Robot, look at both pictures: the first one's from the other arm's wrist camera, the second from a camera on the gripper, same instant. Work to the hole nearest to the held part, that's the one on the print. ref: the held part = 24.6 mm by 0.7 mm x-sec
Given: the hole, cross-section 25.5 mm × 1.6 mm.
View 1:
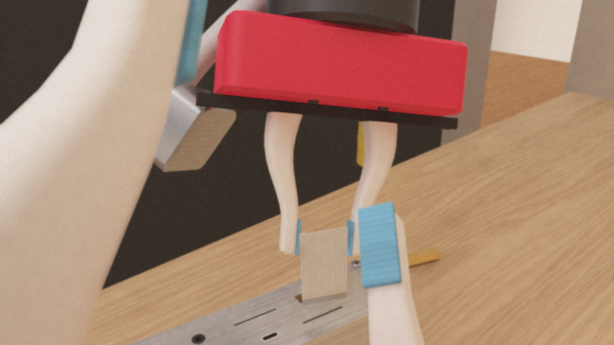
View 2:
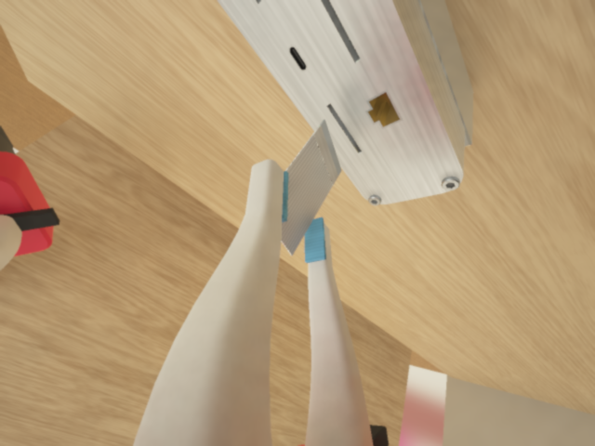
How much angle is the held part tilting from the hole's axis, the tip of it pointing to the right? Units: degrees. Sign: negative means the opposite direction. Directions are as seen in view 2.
5
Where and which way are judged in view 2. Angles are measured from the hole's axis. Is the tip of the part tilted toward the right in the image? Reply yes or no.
yes
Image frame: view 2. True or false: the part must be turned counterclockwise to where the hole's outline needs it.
True
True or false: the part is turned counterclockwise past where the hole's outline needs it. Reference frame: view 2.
False
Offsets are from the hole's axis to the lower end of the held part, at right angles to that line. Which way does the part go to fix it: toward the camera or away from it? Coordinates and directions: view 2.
Toward the camera, 1.7 mm.
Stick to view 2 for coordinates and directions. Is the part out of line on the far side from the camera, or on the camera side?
On the far side from the camera, 1.7 mm.
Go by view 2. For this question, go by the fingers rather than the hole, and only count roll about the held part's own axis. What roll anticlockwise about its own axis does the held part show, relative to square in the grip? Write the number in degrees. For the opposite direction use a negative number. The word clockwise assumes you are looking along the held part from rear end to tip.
1
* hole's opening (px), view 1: (323, 314)
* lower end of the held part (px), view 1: (324, 301)
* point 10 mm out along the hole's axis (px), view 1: (322, 299)
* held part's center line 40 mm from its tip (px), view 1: (323, 242)
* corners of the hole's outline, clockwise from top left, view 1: (302, 321), (341, 305), (343, 307), (303, 323)
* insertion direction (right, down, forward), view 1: [0.02, 0.91, 0.42]
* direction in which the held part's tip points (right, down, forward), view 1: [0.03, 0.87, 0.50]
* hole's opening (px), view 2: (345, 130)
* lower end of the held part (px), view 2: (333, 147)
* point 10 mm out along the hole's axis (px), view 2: (338, 144)
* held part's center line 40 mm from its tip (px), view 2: (287, 218)
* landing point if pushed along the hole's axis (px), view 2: (341, 131)
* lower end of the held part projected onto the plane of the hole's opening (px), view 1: (324, 316)
